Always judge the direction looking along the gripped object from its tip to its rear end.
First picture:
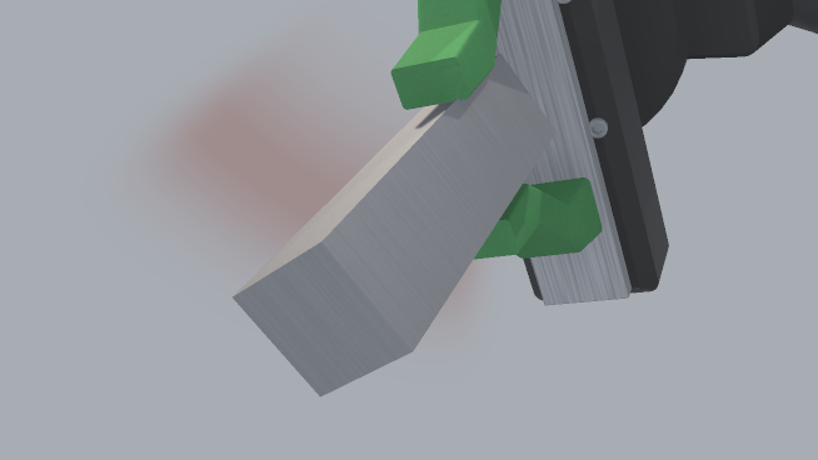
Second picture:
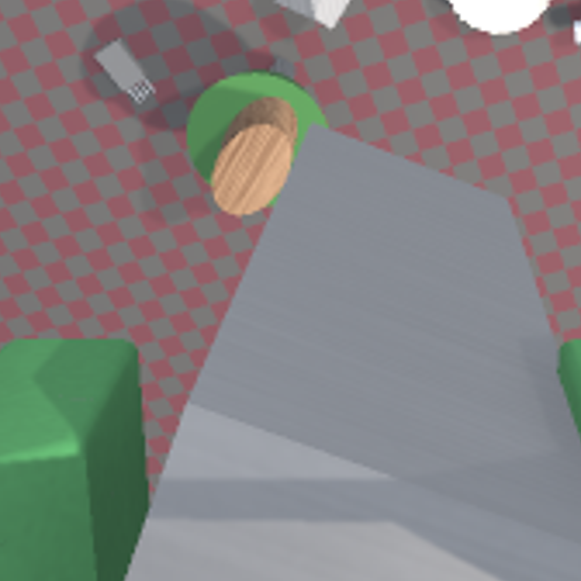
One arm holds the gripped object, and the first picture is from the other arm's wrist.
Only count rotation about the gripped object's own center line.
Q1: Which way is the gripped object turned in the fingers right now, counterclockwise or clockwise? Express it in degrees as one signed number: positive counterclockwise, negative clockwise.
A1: +21.1
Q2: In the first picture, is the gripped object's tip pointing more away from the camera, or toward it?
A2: Toward
